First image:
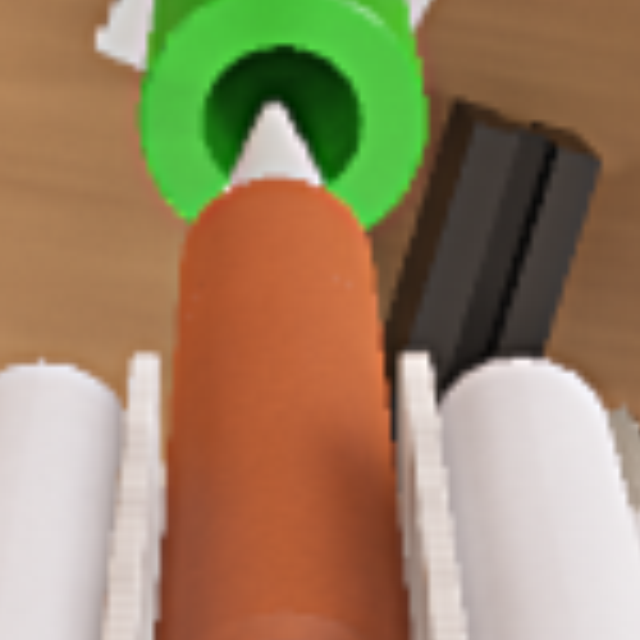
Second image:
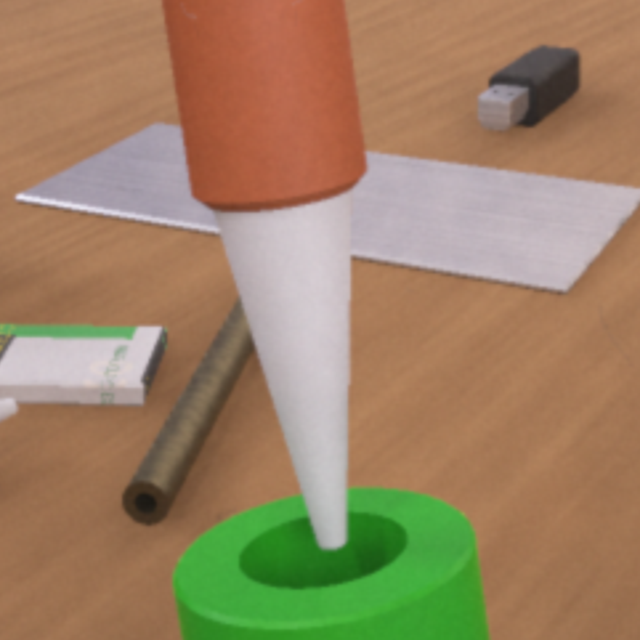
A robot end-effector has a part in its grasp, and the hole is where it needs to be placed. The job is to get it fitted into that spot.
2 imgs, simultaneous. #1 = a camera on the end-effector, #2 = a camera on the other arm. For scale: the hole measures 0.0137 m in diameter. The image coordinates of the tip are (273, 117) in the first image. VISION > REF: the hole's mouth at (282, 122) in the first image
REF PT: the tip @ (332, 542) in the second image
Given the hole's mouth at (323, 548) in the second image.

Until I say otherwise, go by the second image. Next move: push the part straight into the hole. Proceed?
Yes. It's lined up and straight, so push it straight in.
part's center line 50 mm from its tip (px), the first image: (279, 398)
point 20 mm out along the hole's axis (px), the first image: (284, 219)
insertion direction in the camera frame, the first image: [0.01, -0.19, 0.98]
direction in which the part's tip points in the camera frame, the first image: [0.01, -0.19, 0.98]
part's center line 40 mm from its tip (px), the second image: (260, 53)
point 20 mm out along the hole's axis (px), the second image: (286, 307)
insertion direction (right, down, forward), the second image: [0.14, 0.98, 0.11]
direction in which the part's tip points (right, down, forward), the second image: [0.14, 0.98, 0.12]
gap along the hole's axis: 0 mm
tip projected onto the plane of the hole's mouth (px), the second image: (332, 544)
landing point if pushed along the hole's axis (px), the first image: (273, 116)
